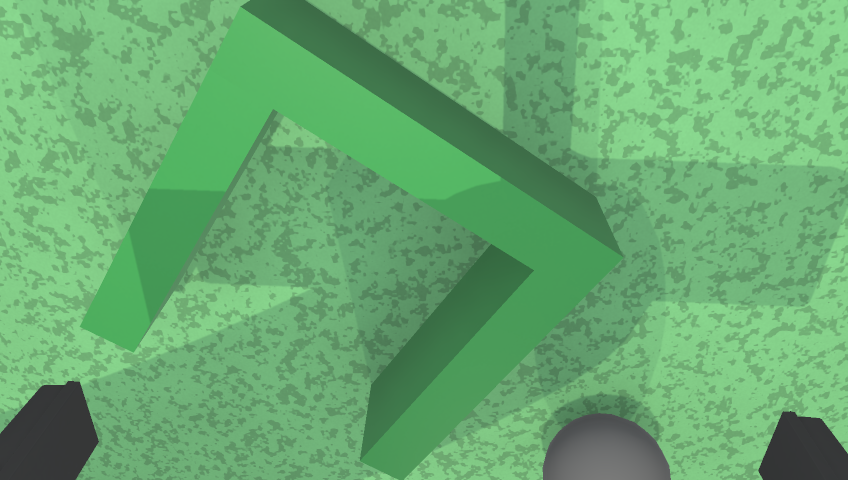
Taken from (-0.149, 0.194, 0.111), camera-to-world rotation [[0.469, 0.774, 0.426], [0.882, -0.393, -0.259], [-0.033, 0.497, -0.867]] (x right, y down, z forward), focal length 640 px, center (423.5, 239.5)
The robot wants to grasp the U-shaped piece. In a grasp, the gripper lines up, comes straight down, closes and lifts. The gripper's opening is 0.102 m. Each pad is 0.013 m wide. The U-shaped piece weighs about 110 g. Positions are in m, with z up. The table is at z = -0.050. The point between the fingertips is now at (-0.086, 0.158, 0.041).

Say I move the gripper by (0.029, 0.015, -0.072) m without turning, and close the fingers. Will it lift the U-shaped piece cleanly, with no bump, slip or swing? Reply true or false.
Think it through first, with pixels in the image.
Open fingertips: (343, 266) and (736, 281)
Their height above the table: 0.019 m
Way in: clear.
The fingers overlap it by 0.013 m from their tips.
Width at the pads: 0.024 m
Once gripped, the pads press on it head-on.
Weight: about 110 g
Center of mass: (368, 230), 0.047 m horizontally from the middle of where it's gripped
The pads can hold that.
Answer: true

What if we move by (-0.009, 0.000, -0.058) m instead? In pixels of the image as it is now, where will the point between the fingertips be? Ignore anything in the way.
(416, 204)

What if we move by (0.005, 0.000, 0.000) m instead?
(442, 447)

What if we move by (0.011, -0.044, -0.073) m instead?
(311, 305)
